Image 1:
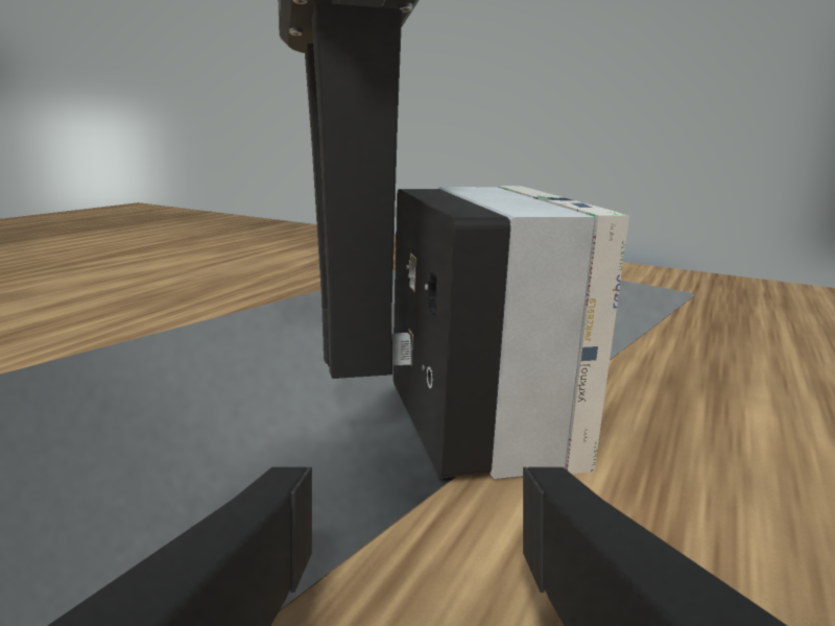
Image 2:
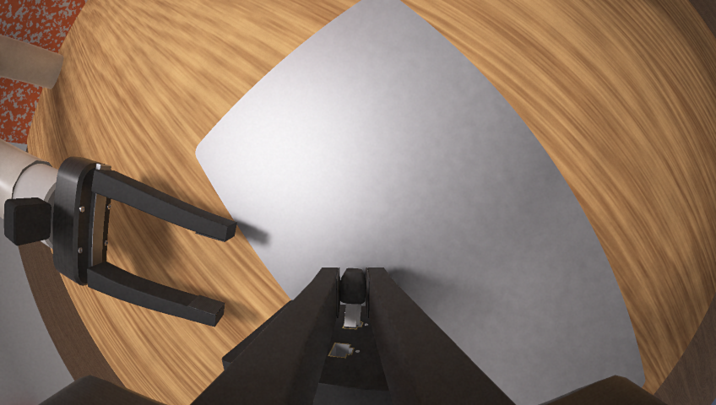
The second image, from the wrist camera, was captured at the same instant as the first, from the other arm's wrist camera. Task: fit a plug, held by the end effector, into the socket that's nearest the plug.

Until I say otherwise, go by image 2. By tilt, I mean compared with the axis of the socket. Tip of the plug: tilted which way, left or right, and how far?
4.5° to the left
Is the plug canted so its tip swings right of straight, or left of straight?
Left
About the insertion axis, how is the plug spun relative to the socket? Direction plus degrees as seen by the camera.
CCW 10.1°
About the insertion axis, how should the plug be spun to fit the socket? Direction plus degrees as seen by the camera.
CW 10.1°
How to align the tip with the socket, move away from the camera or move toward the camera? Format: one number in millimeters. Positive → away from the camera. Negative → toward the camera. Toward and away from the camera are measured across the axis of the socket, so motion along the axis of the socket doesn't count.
0
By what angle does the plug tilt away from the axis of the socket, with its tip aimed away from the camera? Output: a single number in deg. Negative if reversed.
-0.9
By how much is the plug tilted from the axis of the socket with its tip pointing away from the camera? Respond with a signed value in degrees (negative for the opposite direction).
-0.9
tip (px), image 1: [409, 348]
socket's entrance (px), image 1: [410, 347]
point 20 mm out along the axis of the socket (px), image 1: [361, 350]
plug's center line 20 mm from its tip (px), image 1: [359, 351]
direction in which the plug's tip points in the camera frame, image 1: [0.99, -0.05, 0.15]
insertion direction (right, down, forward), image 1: [0.97, -0.04, 0.23]
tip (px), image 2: [349, 322]
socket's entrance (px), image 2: [351, 323]
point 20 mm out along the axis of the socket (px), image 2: [351, 292]
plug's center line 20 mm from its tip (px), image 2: [352, 291]
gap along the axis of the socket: 1 mm
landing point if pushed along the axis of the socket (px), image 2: [349, 323]
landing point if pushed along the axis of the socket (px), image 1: [411, 348]
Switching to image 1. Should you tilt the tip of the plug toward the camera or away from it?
away
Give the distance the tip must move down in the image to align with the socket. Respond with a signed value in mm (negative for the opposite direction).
0
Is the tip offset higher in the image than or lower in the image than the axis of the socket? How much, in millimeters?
0 mm
